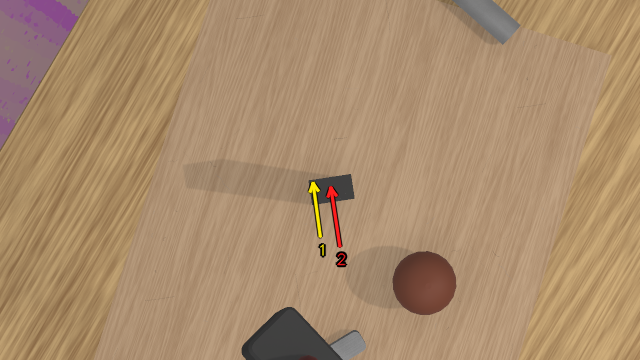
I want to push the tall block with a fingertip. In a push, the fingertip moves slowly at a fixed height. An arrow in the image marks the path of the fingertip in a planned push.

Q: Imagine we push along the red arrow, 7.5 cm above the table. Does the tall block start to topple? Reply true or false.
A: true
